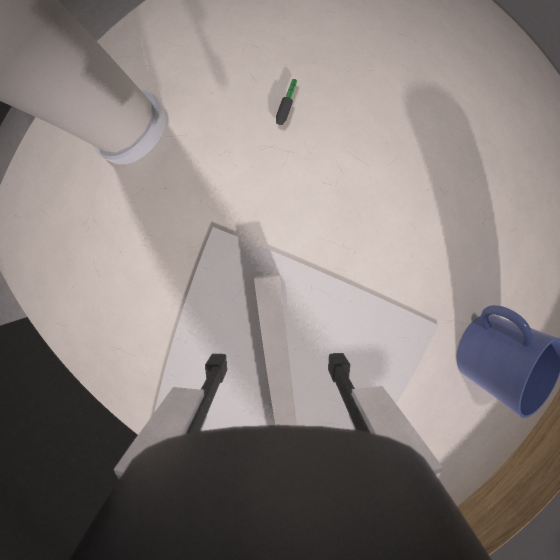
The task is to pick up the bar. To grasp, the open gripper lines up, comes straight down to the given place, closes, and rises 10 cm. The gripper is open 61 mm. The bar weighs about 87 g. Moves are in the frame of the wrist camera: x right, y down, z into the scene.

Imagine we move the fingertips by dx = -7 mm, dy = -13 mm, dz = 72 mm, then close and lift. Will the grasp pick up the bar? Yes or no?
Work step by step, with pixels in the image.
Open fingertips: (235, 322) and (305, 322)
Their height above the table: 28 mm
Way in: clear.
Between the pads: nothing. They close 8 mm short of it.
Answer: No
